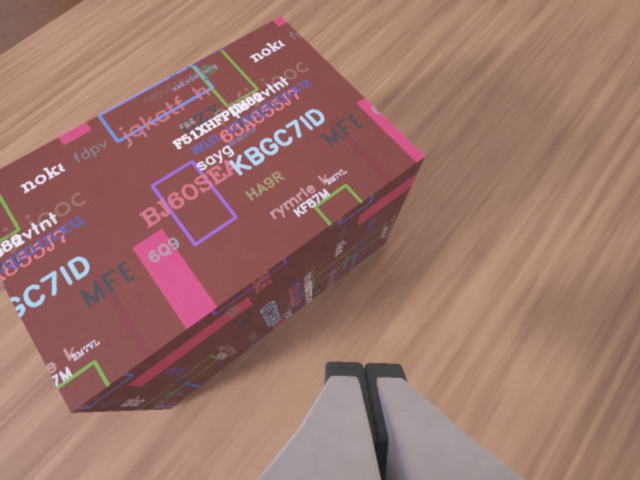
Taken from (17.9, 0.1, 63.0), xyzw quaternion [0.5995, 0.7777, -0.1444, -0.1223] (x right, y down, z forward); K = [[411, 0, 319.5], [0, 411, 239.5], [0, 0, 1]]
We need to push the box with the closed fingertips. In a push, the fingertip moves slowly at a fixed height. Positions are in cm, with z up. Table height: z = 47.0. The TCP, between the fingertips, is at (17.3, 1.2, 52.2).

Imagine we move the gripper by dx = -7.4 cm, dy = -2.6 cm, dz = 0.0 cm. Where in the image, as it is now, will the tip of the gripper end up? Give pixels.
(333, 129)

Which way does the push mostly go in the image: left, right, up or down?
up

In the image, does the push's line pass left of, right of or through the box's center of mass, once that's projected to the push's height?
Right of it

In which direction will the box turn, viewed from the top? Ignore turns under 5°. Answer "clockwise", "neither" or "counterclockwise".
counterclockwise
